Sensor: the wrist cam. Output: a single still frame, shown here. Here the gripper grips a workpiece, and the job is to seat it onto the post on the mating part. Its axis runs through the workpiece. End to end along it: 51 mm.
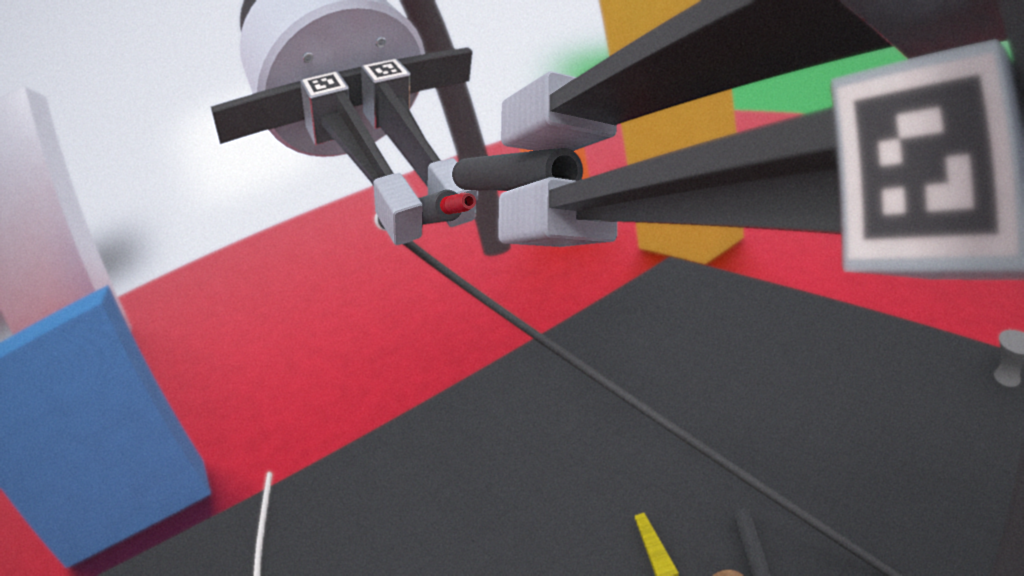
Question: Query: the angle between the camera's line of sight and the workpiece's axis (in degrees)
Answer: 22 degrees

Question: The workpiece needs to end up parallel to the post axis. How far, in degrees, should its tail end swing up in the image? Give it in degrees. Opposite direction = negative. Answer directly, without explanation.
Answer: 6

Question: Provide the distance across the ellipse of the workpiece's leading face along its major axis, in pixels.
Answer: 32 px

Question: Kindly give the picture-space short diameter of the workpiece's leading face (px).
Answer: 29 px

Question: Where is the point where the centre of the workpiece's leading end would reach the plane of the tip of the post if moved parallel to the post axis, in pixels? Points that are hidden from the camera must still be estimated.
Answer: [463, 175]

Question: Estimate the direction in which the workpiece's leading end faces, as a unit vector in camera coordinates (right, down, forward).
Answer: [-0.46, -0.18, 0.87]

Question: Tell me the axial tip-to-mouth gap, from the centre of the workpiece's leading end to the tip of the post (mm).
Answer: 2 mm

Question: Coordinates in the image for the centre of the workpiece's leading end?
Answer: [466, 174]

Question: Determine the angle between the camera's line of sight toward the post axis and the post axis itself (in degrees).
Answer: 23 degrees

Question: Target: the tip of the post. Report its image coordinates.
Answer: [469, 201]
